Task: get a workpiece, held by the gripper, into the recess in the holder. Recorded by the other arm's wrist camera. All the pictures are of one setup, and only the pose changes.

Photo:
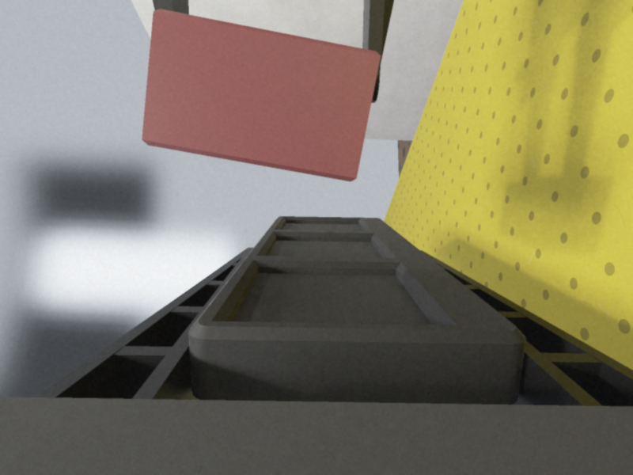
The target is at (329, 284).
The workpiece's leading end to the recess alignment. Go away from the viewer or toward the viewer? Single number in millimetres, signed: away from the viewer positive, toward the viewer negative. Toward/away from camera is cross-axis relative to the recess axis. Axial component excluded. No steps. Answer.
-7
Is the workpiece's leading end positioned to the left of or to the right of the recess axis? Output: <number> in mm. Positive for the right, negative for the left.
-19
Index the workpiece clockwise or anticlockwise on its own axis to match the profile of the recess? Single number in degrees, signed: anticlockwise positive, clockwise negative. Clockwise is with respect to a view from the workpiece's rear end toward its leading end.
-1
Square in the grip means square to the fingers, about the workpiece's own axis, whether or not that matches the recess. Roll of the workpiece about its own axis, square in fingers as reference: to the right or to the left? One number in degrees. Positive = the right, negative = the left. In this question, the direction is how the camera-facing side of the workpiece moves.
0
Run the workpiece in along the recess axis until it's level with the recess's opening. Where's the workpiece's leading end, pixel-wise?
(265, 277)

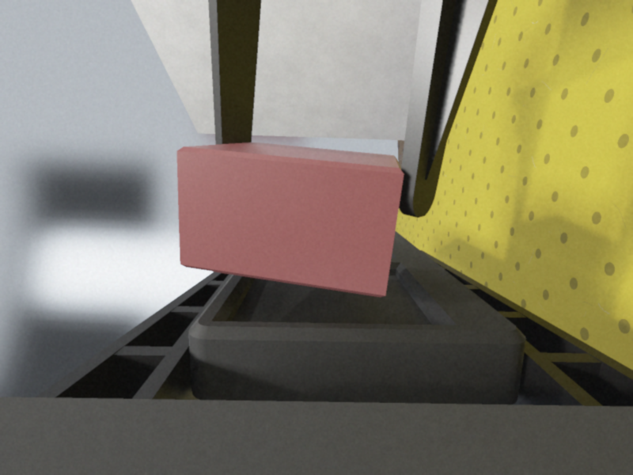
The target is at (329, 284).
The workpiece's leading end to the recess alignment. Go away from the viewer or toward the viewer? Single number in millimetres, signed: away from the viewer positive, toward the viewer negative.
-2
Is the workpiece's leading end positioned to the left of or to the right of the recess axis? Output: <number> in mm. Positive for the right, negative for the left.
-8
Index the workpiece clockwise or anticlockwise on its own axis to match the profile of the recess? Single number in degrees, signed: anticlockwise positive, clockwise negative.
10
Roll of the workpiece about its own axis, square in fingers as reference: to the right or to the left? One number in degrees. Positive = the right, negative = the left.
31
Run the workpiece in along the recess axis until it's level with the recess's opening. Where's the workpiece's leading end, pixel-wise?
(301, 281)

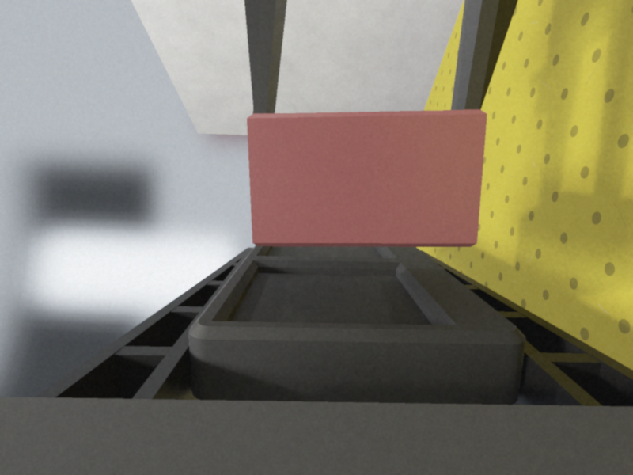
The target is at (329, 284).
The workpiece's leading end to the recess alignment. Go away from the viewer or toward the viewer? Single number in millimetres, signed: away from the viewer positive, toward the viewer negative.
-1
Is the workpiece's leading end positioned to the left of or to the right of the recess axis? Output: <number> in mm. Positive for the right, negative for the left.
7
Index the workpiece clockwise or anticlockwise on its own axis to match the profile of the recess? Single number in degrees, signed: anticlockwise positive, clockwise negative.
3
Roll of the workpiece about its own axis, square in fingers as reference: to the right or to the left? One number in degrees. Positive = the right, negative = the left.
0
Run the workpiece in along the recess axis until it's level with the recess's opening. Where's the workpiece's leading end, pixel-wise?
(354, 284)

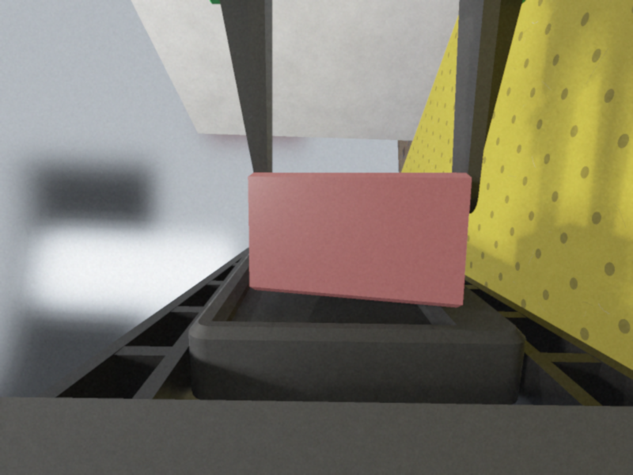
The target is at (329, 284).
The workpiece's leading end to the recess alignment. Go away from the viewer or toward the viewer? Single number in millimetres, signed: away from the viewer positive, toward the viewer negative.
-1
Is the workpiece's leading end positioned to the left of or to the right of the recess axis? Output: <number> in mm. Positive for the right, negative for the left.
9
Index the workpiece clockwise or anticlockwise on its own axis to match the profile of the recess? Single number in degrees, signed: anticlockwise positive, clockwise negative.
15
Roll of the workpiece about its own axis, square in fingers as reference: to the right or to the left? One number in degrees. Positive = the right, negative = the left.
-15
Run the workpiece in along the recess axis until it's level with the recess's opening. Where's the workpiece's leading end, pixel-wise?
(361, 284)

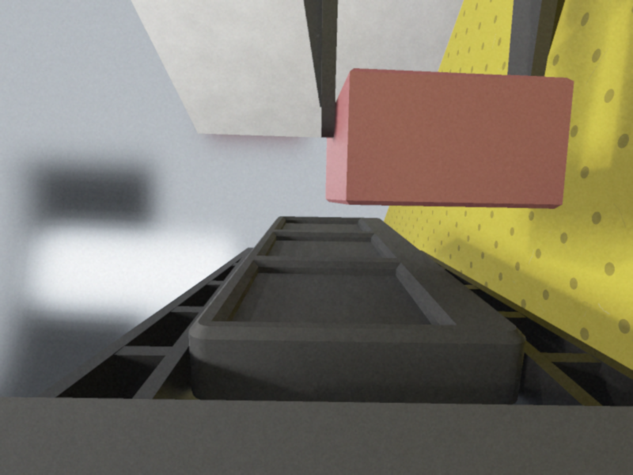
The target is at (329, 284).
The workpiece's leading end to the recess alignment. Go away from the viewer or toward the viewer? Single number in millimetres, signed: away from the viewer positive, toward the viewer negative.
-6
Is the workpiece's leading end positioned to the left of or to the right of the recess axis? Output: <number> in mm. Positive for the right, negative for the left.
24
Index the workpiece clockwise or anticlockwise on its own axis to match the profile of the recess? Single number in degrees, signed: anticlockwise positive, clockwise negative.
-4
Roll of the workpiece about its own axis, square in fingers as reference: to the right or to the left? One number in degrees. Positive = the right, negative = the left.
4
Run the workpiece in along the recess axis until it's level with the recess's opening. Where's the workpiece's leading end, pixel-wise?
(412, 283)

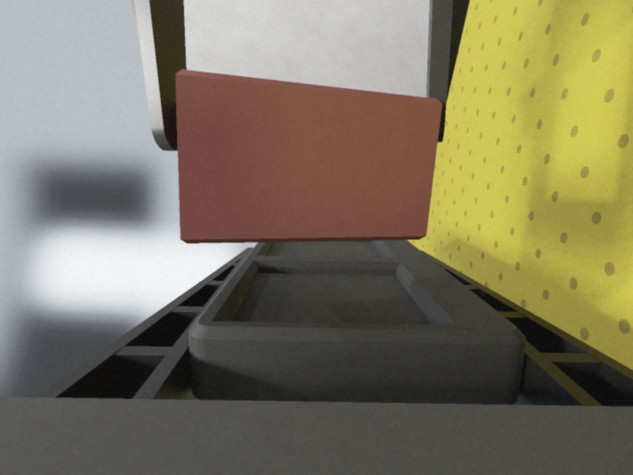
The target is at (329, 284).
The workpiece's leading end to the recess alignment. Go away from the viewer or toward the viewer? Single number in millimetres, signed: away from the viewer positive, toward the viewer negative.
10
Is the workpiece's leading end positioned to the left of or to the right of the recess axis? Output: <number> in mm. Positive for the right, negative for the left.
-11
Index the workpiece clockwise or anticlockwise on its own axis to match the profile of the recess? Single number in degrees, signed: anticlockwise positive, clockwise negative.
-17
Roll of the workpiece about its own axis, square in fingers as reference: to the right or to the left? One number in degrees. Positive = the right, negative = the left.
31
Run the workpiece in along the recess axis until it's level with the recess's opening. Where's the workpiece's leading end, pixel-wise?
(288, 295)

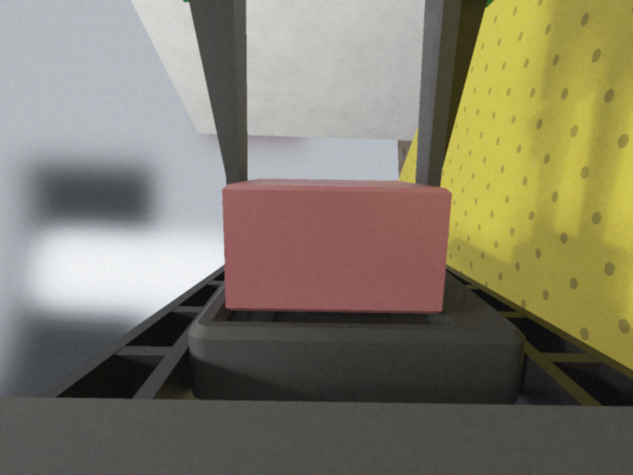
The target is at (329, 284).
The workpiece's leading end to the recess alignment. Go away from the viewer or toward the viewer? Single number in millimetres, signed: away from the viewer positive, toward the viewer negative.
0
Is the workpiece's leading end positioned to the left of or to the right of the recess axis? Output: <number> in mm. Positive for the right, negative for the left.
0
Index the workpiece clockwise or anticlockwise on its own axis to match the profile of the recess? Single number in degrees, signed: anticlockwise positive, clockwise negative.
0
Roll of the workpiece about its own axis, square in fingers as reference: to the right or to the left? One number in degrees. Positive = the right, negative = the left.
0
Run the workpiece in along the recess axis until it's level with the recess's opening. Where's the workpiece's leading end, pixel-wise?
(329, 284)

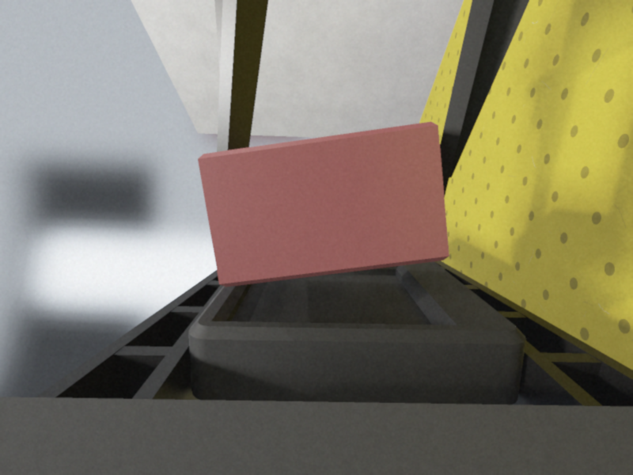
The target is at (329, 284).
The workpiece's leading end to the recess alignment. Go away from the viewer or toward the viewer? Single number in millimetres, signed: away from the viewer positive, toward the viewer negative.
4
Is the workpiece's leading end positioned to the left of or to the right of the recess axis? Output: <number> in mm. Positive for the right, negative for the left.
0
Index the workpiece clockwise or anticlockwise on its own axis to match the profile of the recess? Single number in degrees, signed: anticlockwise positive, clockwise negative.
2
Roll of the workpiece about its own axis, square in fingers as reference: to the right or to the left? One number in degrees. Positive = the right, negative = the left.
18
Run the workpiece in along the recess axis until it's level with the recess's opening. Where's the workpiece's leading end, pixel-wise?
(331, 288)
